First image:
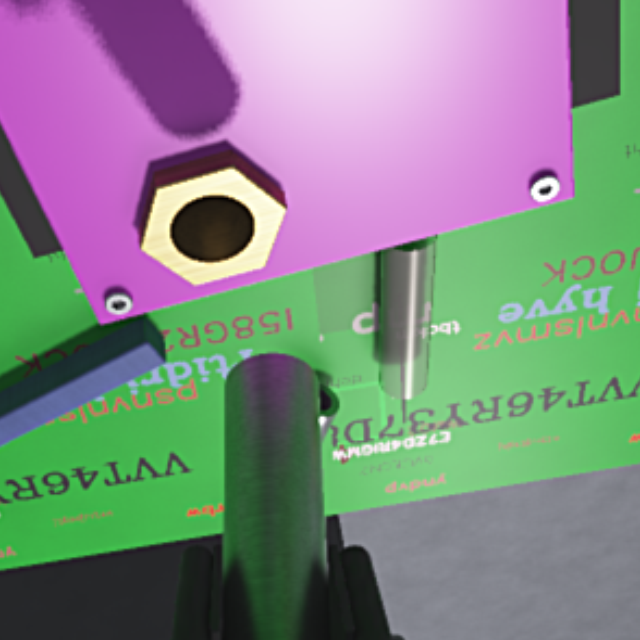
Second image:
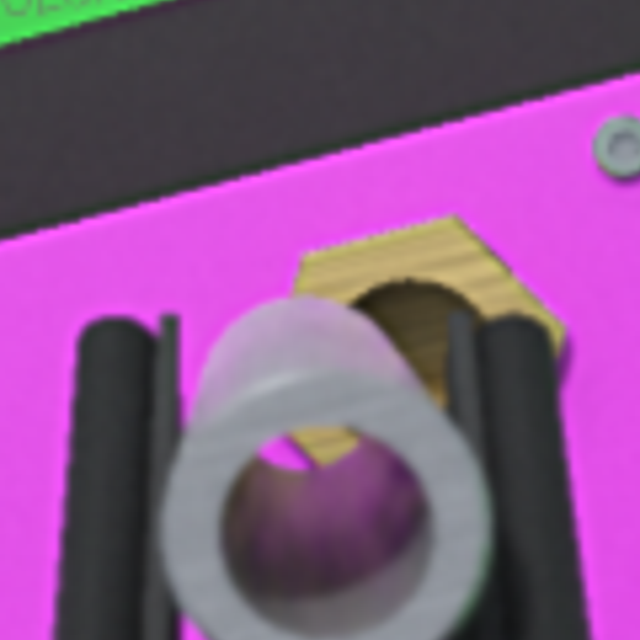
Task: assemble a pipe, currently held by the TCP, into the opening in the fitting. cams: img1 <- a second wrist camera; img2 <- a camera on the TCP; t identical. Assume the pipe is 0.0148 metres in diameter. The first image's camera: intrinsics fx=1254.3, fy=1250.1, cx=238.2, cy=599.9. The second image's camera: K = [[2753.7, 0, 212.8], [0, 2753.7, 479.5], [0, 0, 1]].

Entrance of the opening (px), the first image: (212, 229)
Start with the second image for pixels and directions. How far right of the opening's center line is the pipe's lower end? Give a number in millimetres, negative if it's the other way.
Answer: -6
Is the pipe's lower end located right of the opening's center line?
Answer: No
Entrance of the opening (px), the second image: (411, 368)
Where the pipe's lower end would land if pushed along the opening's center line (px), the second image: (342, 364)
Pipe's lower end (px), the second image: (302, 401)
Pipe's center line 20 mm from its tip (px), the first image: (273, 486)
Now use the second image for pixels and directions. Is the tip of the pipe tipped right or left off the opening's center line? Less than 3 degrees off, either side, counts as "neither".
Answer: Left
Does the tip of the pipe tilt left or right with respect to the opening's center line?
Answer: Left
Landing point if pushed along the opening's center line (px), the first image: (246, 228)
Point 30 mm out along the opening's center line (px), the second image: (390, 397)
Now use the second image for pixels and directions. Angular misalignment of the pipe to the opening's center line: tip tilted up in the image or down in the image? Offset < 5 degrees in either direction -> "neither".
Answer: neither
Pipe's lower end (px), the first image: (271, 385)
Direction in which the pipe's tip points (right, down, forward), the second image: [0.02, -0.11, 0.99]
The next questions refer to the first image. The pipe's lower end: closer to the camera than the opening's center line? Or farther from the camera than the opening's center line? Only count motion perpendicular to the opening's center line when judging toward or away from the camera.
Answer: Farther
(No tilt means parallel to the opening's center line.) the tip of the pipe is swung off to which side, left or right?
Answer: right
